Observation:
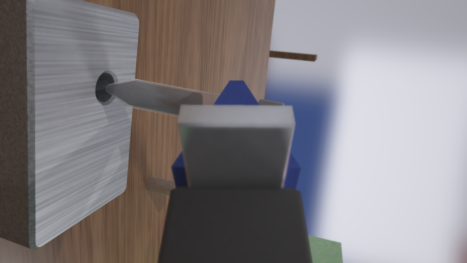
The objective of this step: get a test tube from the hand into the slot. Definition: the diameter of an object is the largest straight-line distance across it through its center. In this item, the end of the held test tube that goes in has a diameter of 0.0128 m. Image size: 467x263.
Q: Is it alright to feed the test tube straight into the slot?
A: Yes. It's lined up and straight, so guide it straight in.
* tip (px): (107, 88)
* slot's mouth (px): (107, 88)
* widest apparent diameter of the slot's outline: 30 px
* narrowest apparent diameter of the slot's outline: 19 px
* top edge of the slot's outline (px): (110, 73)
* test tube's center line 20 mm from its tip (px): (148, 96)
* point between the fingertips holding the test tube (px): (236, 108)
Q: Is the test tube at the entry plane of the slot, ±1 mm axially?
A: yes
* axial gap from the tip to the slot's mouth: 0.2 mm
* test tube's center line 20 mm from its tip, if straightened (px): (147, 97)
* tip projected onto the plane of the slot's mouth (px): (107, 88)
